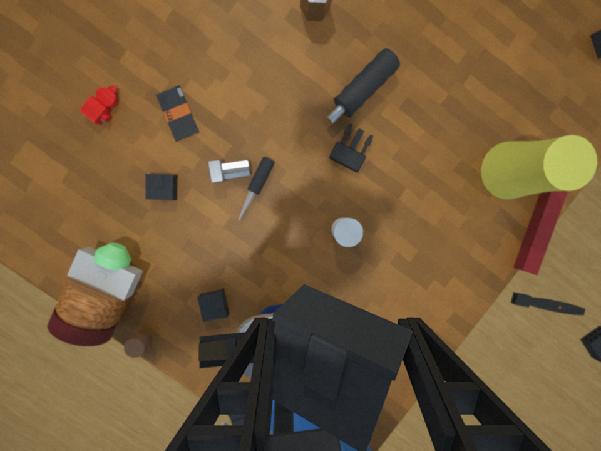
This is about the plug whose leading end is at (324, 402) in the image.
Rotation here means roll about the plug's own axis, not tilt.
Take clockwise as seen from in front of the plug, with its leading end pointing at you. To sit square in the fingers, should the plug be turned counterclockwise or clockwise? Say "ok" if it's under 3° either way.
Clockwise
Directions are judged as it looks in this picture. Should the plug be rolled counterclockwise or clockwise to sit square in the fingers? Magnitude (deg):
Counterclockwise, 28.4°
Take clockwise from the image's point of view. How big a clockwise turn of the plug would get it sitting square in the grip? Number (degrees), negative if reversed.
-28.4
